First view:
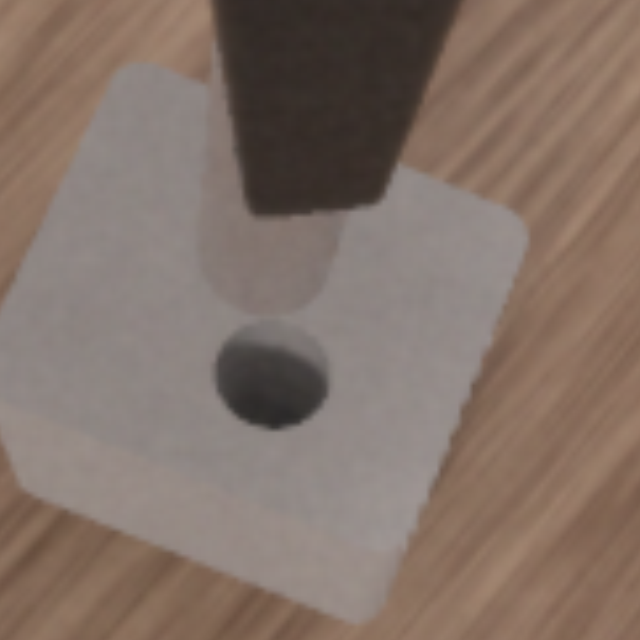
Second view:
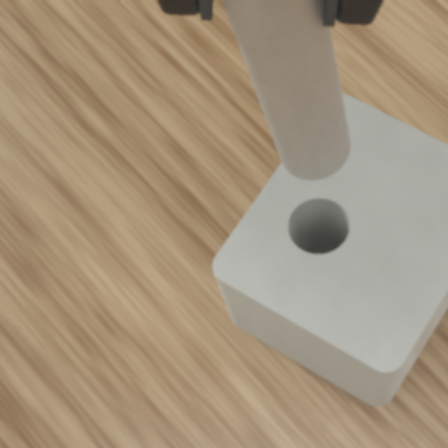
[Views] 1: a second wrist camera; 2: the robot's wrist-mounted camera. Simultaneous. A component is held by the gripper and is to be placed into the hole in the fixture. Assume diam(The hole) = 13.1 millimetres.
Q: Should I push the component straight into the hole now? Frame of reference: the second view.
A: Not yet. Tilt the component's top 7.2° right and 2.3° farther from the camera, pivoting on its lower end. Move the component 2 mm closer to the camera. Then push it straight in.
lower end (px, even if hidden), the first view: [264, 255]
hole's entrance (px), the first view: [272, 374]
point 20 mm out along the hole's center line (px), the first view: [278, 277]
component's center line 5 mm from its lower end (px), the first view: [268, 230]
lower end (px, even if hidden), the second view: [315, 150]
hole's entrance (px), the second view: [318, 225]
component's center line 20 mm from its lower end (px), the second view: [295, 76]
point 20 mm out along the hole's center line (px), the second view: [316, 171]
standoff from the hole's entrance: 24 mm
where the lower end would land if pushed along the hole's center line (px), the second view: [318, 219]
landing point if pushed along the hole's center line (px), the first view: [259, 376]

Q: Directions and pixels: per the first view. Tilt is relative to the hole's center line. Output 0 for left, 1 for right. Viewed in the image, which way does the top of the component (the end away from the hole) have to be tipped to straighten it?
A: 0
